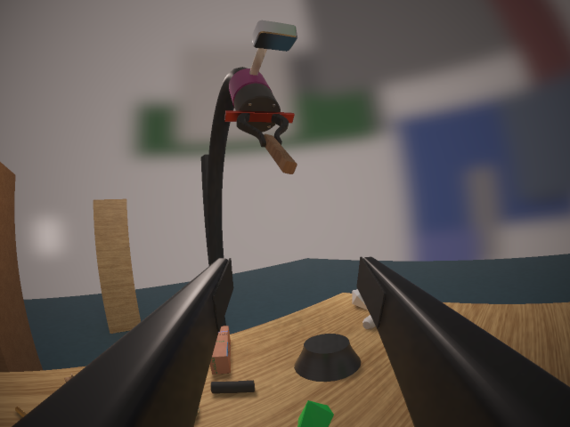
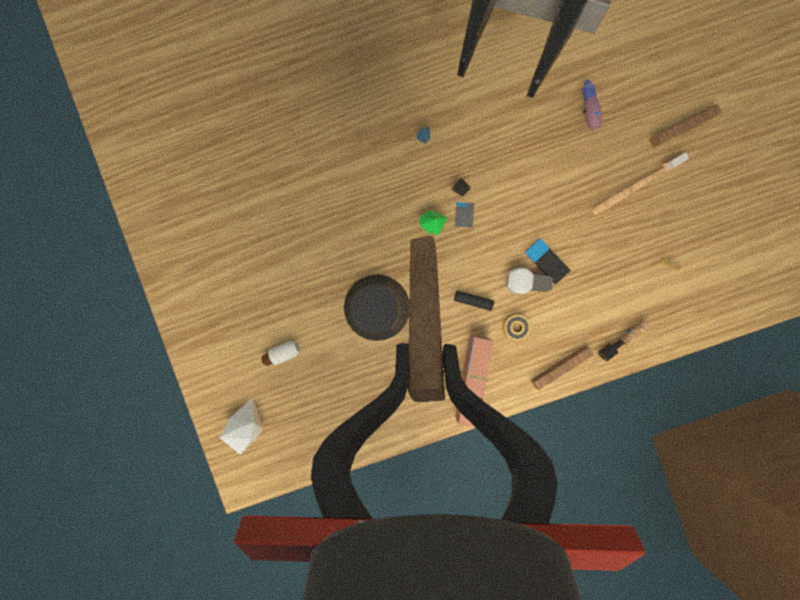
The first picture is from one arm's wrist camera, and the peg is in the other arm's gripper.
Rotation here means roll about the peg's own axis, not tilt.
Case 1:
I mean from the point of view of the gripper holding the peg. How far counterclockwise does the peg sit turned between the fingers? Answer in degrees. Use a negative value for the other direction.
13.2
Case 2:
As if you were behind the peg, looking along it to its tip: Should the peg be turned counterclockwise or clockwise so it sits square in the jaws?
Clockwise
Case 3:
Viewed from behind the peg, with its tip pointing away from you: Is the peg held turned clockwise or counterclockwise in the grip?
Counterclockwise
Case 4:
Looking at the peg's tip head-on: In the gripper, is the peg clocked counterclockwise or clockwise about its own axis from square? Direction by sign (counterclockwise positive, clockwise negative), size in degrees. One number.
-13.2
